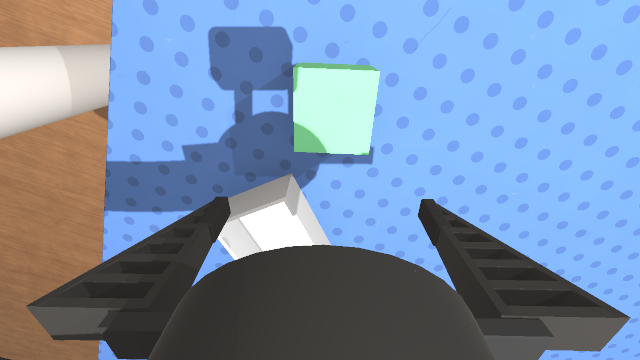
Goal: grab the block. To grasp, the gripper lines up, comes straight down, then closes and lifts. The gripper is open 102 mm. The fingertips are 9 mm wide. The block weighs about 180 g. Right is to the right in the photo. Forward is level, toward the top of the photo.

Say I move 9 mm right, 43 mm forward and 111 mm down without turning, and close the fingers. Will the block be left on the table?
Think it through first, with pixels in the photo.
Open fingertips: (275, 87) and (397, 87)
Their height above the table: 28 mm
Way in: clear.
The fingers overlap it by 18 mm from their tips.
Width at the pads: 64 mm
Once gripped, the pads press on it head-on.
Weight: about 180 g
Center of mass: (333, 107), 18 mm horizontally from the middle of where it's gripped
The pads can hold that.
Answer: No

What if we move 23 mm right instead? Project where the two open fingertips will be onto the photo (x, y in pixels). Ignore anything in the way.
(271, 205) and (461, 207)

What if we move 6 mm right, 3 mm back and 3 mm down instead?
(243, 205) and (427, 208)

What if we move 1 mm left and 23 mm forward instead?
(221, 167) and (426, 169)

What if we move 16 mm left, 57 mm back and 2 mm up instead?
(219, 280) and (379, 283)

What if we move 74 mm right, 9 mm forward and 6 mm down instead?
(367, 187) and (558, 189)

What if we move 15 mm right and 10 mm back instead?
(260, 220) and (443, 223)

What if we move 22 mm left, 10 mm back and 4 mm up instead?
(191, 224) and (377, 226)

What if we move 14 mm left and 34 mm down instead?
(224, 175) and (380, 177)
